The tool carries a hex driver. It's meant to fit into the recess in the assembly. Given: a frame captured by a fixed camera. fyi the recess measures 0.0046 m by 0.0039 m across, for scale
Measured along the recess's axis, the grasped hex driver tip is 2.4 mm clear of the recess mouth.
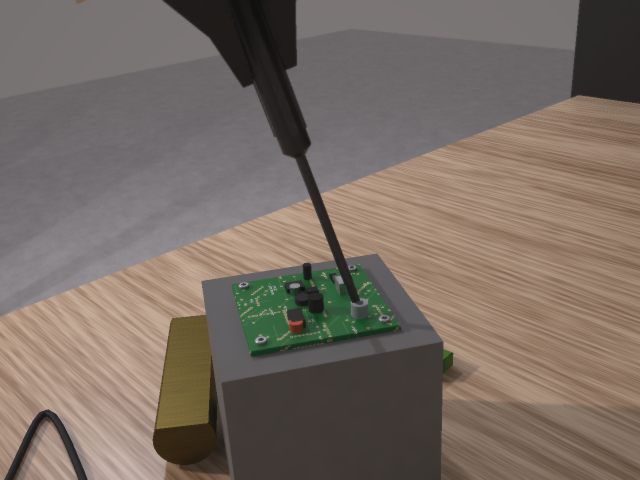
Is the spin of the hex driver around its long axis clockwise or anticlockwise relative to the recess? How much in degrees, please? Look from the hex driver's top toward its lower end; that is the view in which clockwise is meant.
Can't tell exactly from this view: somewhere between 27 degrees clockwise and 21 degrees anticlockwise. I'd look again from closer, or from another side.
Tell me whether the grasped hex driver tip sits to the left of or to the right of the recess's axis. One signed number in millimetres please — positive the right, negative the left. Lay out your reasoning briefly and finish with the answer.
Lower end at [355, 300], recess at [359, 302]
Gap along the axis ≈ 2.4 mm
Pushed straight in, it lands at [356, 305]
Its miss has a component of 3.6 px to the left
Scale that way ≈ 2.28 px/mm
Offset = 3.6 / 2.28 = 1.6 mm
So: -1.6
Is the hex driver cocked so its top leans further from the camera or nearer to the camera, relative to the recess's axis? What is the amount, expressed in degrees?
Nearer, 5 degrees
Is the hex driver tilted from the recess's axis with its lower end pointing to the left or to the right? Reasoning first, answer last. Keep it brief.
Lower end at [355, 300]
50 mm back along its center line: [318, 203]
If it were straight, that would be at [351, 193]
The difference has a component of 33.8 px to the left
At about 2.46 px/mm, that's 33.8 / 2.46 = 13.7 mm
Its top leans asin(13.7 / 50) = 16° that way, so its lower end points to the right
So: Right
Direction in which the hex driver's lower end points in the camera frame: [0.33, 0.83, 0.45]
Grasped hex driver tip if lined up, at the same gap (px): [359, 297]
